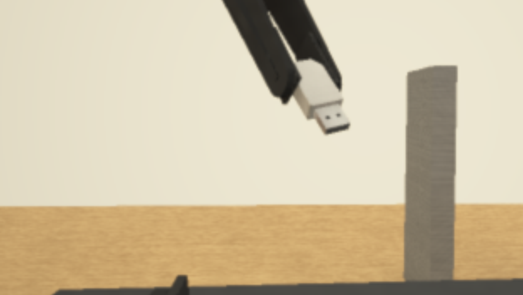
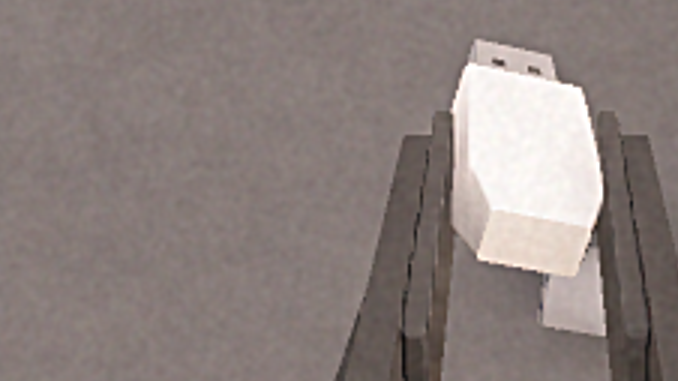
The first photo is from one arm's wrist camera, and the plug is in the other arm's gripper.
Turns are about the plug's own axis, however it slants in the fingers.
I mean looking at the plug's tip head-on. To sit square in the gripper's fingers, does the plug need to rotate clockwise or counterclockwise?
Clockwise
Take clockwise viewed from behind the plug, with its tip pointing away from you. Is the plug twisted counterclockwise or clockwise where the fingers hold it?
Clockwise
